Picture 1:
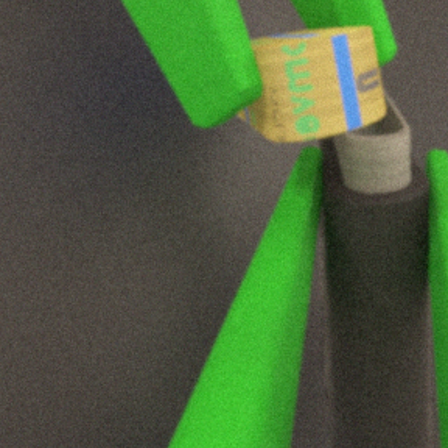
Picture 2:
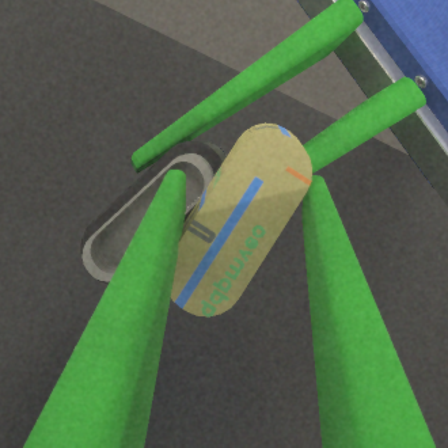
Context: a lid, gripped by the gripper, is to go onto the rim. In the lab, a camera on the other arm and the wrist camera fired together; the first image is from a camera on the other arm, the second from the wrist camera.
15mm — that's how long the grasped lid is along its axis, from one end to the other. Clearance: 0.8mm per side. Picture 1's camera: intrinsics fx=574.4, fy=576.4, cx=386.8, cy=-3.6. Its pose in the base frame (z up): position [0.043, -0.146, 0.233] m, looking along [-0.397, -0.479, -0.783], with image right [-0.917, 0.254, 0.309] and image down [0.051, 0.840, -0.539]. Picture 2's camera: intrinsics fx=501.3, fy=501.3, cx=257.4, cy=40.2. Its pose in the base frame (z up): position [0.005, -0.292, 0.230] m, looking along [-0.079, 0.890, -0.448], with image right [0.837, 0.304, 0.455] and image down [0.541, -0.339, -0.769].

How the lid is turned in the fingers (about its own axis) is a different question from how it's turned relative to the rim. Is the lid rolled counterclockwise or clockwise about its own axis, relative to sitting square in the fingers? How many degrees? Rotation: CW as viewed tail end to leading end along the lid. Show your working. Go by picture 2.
Across its leading end, its midline runs from (207, 185) to (268, 224)
Square in the fingers, that would run from (202, 204) to (274, 206)
So it's rolled about 31° clockwise
Final answer: 31° clockwise

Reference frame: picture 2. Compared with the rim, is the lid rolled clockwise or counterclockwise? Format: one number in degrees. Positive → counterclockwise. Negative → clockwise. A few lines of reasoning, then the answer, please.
Across its leading end, its midline runs from (207, 185) to (268, 224)
Matched to the rim, that would run from (213, 178) to (263, 231)
So it's rolled about 14° counterclockwise
Final answer: 14

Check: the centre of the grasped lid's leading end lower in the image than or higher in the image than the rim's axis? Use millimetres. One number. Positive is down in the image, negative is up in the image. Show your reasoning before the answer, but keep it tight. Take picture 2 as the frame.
Leading end at (238, 205), rim at (148, 216)
Gap along the axis ≈ 6.4 mm
Pushed straight on, it lands at (238, 202)
Its miss has a component of 12.9 px up in the image
Scale that way ≈ 3.58 px/mm
Offset = 12.9 / 3.58 = 3.6 mm
Final answer: -3.6

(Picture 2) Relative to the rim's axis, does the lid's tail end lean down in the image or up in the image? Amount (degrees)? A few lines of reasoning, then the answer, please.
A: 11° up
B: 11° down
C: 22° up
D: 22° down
Leading end at (238, 205)
10 mm back along its center line: (238, 217)
If it were straight, that would be at (238, 209)
The difference has a component of 7.5 px down in the image
At about 4.01 px/mm, that's 7.5 / 4.01 = 1.9 mm
Its tail end leans asin(1.9 / 10) = 11° that way, so its leading end points up in the image
Final answer: B
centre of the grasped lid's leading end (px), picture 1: (302, 113)
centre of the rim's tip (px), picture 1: (366, 108)
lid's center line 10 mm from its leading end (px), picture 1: (293, 62)
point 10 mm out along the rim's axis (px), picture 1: (365, 66)
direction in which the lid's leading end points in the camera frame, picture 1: [0.17, 0.98, 0.00]
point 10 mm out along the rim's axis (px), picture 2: (141, 221)
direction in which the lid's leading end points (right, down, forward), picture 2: [-0.05, 0.01, 1.00]
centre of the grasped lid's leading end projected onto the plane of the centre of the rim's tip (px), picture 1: (303, 145)

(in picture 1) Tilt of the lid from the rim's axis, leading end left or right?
right

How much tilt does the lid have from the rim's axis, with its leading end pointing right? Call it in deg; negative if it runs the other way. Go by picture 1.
9
